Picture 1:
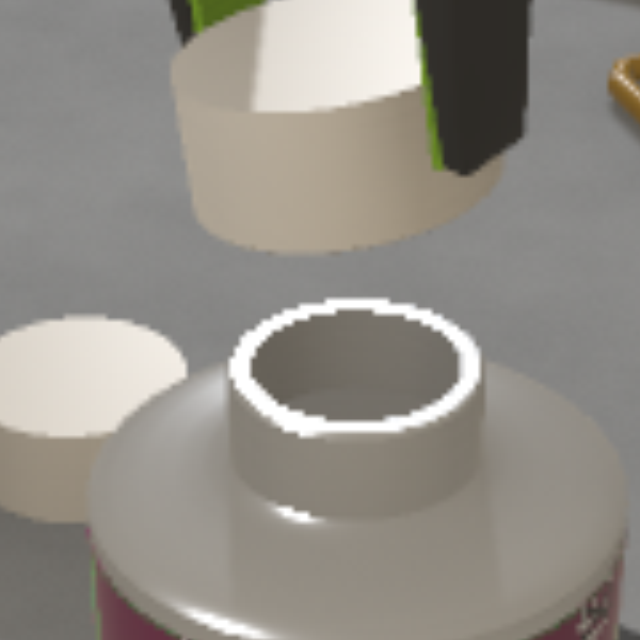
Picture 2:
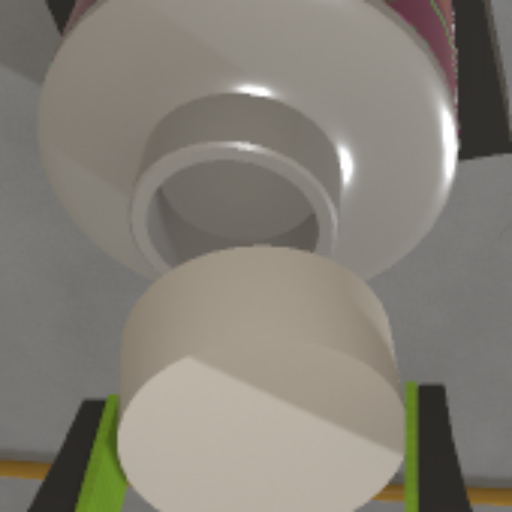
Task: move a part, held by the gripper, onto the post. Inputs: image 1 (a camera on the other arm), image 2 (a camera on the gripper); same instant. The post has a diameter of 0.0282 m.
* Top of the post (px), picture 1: (355, 364)
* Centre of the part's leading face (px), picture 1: (347, 184)
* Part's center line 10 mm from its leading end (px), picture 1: (335, 96)
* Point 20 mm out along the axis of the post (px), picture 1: (357, 201)
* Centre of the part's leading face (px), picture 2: (256, 350)
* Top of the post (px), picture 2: (231, 228)
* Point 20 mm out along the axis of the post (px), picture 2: (214, 340)
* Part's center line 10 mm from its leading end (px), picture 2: (260, 410)
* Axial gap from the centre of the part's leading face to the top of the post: 19.0 mm
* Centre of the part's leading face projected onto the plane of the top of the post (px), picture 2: (269, 244)
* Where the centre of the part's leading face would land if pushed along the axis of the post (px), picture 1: (347, 338)
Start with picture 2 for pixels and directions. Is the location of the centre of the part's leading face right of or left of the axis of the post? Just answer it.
Right
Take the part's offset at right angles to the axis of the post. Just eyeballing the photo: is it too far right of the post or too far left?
It's too far right.
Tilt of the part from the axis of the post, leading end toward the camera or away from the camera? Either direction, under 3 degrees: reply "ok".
Away
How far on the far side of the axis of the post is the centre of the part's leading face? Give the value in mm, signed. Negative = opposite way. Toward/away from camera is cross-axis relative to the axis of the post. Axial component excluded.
+1.8
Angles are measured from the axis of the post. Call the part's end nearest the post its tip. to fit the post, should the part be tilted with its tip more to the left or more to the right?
right
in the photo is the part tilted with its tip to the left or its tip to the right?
left
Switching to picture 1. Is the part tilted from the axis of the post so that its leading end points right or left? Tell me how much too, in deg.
8 degrees right
